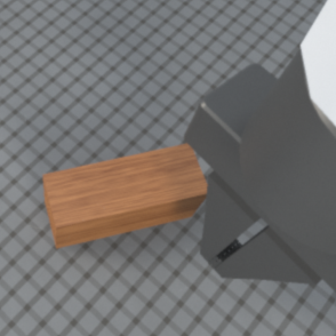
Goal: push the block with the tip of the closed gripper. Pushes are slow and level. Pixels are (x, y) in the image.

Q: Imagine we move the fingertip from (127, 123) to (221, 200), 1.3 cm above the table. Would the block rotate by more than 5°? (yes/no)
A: yes
